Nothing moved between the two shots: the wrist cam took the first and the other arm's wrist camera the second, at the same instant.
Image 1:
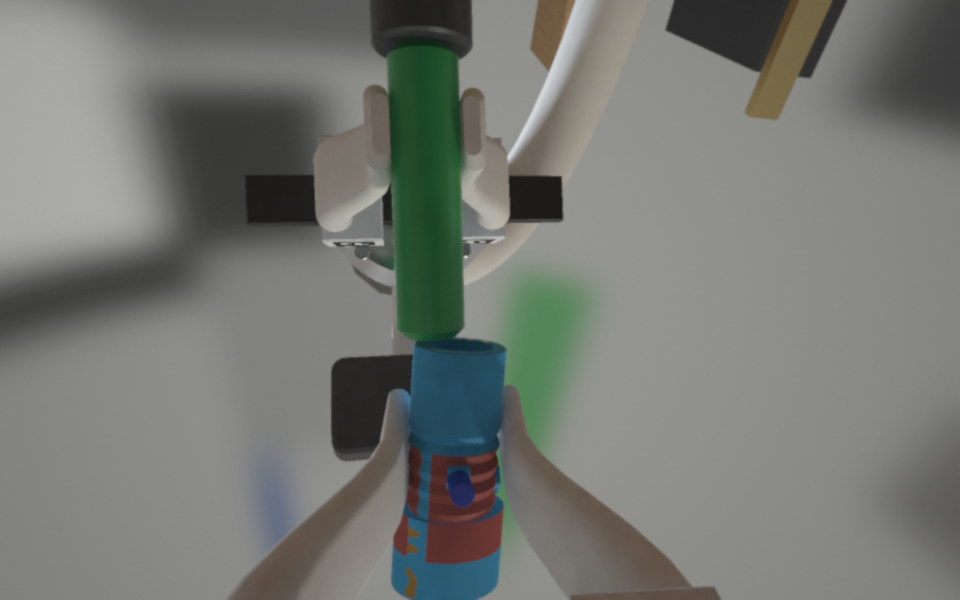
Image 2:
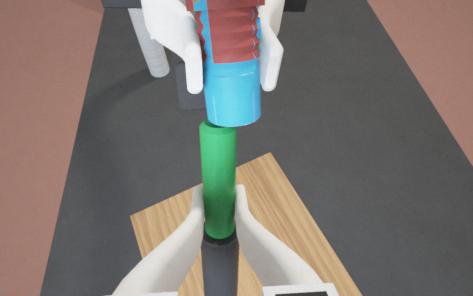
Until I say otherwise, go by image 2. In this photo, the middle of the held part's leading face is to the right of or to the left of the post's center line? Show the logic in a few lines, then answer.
Leading end at (234, 115), post at (218, 121)
Gap along the axis ≈ 2.0 mm
Pushed straight on, it lands at (234, 120)
Its miss has a component of 16.0 px to the right
Scale that way ≈ 2.77 px/mm
Offset = 16.0 / 2.77 = 5.8 mm
Final answer: Right
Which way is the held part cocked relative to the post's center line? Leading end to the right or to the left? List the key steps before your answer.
Leading end at (234, 115)
30 mm back along its center line: (227, 23)
If it were straight, that would be at (236, 22)
The difference has a component of 9.0 px to the left
At about 3.34 px/mm, that's 9.0 / 3.34 = 2.7 mm
Its rear end leans asin(2.7 / 30) = 5° that way, so its leading end points to the right
Final answer: Right
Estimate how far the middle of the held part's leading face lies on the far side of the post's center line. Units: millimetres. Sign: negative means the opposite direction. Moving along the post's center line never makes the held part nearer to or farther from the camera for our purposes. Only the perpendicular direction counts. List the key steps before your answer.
Leading end at (234, 115), post at (218, 121)
Gap along the axis ≈ 2.0 mm
Pushed straight on, it lands at (234, 120)
Its miss has a component of 1.2 px further from the camera
Scale that way ≈ 1.16 px/mm
Offset = 1.2 / 1.16 = 1.0 mm
Final answer: 1.0
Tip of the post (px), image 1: (431, 335)
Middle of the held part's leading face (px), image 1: (460, 344)
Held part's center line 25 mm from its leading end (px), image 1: (452, 462)
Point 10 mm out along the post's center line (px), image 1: (432, 383)
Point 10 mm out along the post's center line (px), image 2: (217, 94)
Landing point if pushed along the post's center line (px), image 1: (460, 335)
